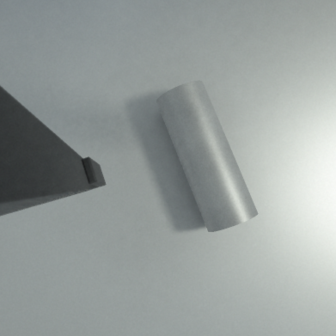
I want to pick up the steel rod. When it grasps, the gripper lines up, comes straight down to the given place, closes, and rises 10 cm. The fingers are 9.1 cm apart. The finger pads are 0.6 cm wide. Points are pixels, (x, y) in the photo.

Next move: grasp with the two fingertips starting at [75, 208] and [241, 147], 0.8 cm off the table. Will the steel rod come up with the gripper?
Yes
